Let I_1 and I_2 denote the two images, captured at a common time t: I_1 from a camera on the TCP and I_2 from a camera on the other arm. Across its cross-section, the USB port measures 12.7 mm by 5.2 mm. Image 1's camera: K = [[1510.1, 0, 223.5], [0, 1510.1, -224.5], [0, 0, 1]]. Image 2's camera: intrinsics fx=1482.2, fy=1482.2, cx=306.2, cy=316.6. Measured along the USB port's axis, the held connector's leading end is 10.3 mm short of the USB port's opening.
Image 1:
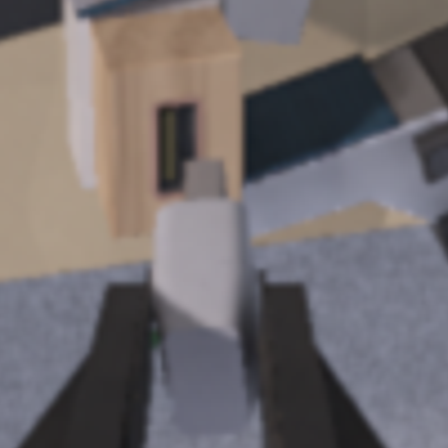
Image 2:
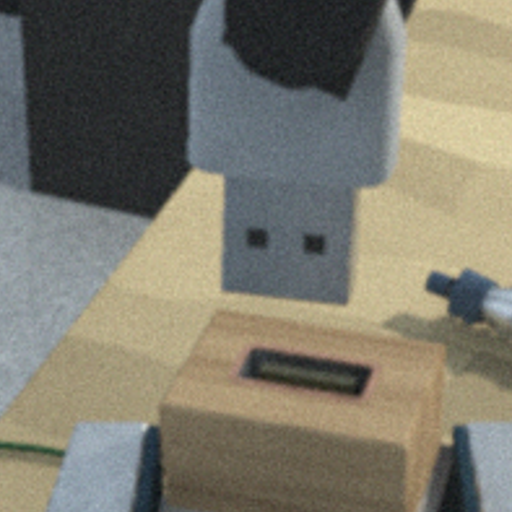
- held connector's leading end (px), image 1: [209, 201]
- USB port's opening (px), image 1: [177, 148]
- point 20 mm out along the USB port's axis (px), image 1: [216, 245]
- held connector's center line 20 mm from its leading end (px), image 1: [207, 313]
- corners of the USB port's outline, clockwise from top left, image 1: [156, 106], [197, 101], [198, 189], [157, 195]
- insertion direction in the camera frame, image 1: [-0.25, -0.31, 0.92]
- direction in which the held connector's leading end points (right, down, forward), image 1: [0.00, -0.33, 0.94]
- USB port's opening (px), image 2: [305, 372]
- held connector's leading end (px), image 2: [288, 292]
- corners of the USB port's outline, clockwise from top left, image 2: [251, 347], [375, 367], [361, 399], [235, 377]
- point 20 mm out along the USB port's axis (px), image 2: [301, 195]
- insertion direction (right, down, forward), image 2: [0.02, 0.82, 0.58]
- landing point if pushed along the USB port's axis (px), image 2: [290, 380]
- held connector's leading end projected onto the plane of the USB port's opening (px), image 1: [189, 154]
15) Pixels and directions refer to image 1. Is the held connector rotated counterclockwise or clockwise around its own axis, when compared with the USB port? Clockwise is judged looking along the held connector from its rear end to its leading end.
counterclockwise
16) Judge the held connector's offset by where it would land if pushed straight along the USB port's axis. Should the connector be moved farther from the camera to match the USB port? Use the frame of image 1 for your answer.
No
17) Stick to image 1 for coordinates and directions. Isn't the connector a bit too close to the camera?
No
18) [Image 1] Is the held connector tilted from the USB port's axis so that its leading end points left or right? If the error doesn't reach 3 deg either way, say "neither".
right
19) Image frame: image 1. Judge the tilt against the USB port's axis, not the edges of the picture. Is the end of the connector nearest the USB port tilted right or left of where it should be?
right
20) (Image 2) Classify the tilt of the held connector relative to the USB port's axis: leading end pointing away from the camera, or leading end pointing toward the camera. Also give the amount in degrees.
toward, 14 deg
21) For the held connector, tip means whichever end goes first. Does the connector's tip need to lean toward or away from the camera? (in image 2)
It needs to lean away from the camera.
